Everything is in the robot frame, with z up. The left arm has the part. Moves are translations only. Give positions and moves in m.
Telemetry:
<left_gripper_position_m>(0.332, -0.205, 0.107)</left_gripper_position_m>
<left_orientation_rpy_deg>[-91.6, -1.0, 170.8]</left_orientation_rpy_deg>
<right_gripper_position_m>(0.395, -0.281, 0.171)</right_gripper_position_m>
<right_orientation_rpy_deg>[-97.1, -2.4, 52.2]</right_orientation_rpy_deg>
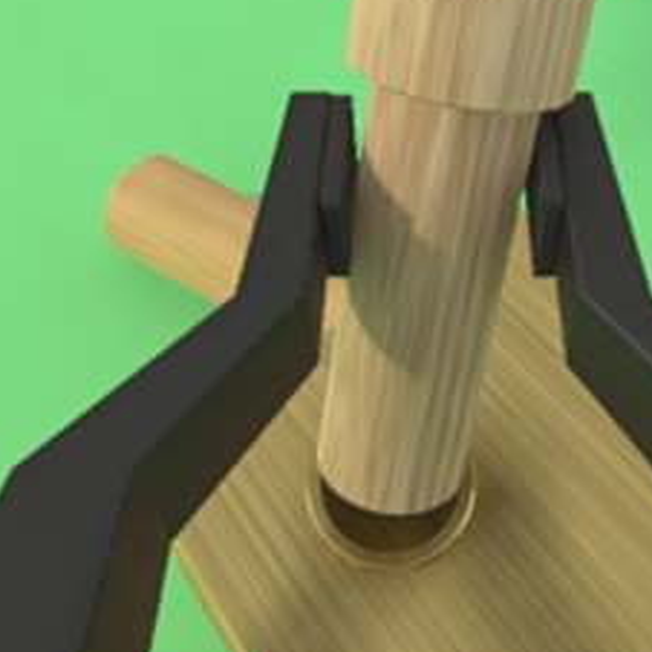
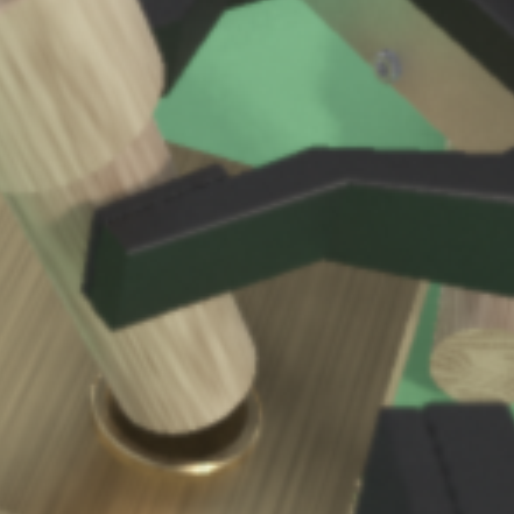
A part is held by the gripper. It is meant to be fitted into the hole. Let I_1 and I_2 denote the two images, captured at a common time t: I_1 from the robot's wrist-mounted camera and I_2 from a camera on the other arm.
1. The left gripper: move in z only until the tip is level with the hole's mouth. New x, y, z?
(0.332, -0.205, 0.100)

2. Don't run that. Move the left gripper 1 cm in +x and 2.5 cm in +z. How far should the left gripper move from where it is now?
(0.010, 0.000, 0.025)

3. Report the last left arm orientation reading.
[-91.6, -1.0, 170.8]
